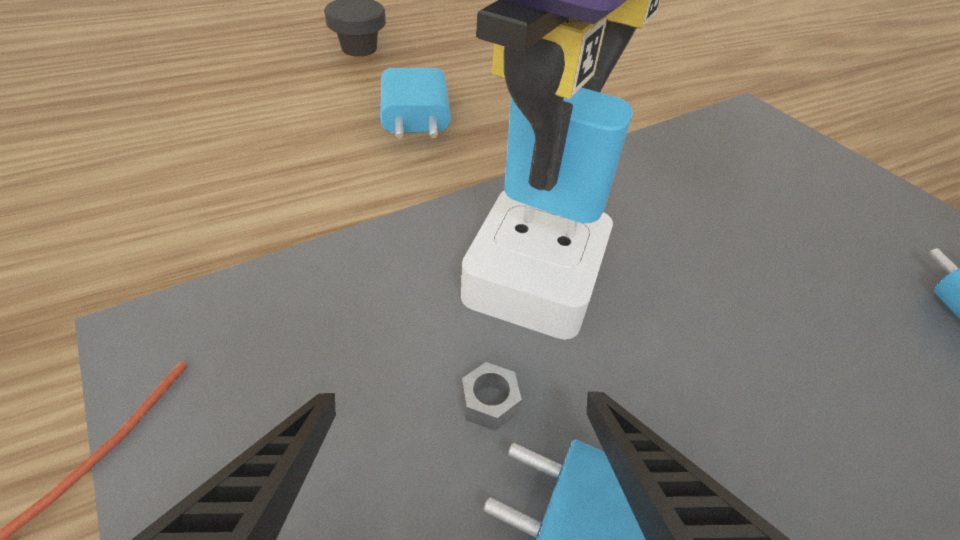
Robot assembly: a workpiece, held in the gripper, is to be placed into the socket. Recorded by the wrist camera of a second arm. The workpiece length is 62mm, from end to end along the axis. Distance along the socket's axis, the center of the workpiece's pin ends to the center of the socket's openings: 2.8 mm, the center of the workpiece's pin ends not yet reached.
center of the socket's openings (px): (542, 234)
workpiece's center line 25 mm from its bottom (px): (556, 183)
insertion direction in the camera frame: [-0.05, 0.68, 0.73]
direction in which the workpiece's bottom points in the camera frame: [-0.02, 0.61, 0.79]
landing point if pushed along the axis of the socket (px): (547, 232)
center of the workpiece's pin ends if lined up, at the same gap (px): (543, 230)
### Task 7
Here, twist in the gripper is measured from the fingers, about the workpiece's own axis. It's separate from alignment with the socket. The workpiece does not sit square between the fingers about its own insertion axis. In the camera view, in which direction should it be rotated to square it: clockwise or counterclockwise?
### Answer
Clockwise
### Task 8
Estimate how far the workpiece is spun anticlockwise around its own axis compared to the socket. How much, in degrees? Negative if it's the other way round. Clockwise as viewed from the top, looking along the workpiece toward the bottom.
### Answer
-4
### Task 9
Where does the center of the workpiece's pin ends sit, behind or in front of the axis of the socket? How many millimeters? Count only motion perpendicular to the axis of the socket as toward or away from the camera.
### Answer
2.2 mm behind
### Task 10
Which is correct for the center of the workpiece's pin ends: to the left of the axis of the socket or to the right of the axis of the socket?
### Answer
right
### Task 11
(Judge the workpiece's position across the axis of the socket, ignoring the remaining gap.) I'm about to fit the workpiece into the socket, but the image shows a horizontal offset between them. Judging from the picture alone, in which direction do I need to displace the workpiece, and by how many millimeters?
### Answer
Left, 1.9 mm.
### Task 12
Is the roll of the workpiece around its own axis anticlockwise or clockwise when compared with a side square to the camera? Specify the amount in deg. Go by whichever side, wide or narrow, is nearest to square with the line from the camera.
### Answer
13° clockwise
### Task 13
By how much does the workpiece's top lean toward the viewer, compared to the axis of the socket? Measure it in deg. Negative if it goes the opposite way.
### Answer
+5
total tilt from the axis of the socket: 5°
